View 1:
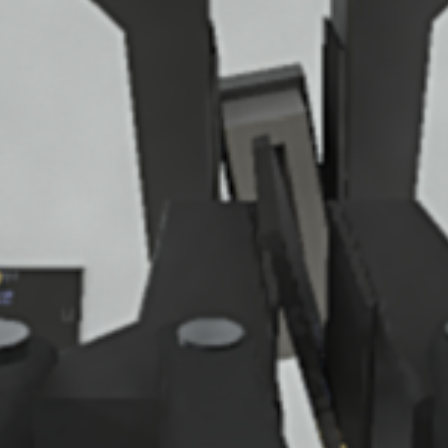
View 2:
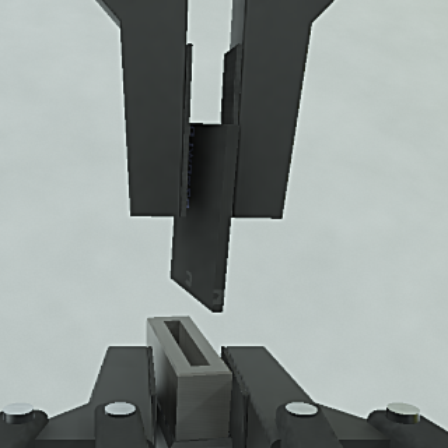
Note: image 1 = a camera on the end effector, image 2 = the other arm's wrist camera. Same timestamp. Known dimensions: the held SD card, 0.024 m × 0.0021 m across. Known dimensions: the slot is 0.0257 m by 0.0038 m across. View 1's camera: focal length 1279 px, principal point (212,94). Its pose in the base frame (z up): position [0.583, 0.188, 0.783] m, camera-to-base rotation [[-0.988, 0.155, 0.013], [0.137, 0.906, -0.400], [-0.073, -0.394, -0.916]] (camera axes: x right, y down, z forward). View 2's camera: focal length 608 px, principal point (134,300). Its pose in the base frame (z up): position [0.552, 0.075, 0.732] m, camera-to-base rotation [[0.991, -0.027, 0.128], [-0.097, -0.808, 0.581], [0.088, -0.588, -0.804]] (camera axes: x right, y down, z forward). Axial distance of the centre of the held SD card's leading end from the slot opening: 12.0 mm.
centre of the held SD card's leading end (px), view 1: (287,230)
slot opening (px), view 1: (287,241)
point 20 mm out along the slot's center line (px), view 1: (301,300)
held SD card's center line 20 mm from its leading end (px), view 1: (297,298)
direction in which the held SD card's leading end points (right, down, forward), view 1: [0.01, -0.24, 0.97]
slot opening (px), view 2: (184,341)
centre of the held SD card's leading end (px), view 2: (194,294)
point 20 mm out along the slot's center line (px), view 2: (188,247)
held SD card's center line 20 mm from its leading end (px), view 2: (201,190)
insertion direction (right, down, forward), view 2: [-0.01, 0.95, 0.30]
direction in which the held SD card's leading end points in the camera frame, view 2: [-0.04, 0.96, 0.28]
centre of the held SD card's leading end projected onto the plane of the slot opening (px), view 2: (191,351)
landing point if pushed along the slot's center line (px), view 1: (279,199)
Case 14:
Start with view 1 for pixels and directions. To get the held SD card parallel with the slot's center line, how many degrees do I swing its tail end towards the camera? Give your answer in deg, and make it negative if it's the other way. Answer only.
1
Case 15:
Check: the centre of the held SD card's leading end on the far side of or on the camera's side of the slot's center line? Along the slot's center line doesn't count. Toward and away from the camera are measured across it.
camera's side
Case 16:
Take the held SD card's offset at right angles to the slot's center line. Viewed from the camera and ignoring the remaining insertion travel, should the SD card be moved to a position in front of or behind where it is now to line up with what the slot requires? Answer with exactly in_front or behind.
behind
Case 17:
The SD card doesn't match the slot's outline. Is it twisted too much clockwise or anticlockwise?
anticlockwise
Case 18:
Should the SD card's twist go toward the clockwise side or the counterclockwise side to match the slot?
clockwise
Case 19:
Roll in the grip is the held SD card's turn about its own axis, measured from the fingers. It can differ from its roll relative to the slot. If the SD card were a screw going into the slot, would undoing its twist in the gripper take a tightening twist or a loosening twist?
It would take a tightening twist of 16 degrees.
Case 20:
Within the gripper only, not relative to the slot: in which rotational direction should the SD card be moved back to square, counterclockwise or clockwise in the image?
Clockwise
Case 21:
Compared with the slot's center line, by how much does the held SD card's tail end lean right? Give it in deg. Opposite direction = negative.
-2
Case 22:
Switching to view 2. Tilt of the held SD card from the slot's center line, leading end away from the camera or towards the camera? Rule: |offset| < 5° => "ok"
ok
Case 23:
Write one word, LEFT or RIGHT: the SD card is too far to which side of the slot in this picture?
RIGHT
